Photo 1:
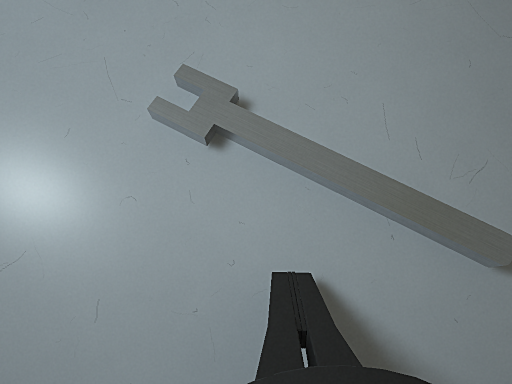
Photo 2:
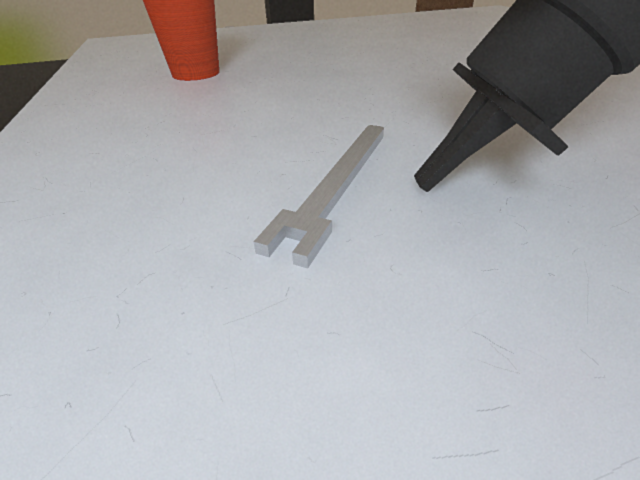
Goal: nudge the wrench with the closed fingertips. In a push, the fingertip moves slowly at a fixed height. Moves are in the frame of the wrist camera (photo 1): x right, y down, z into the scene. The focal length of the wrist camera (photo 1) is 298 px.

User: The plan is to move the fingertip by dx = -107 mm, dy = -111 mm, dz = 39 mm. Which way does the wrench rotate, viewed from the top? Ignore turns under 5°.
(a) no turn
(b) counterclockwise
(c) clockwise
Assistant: a
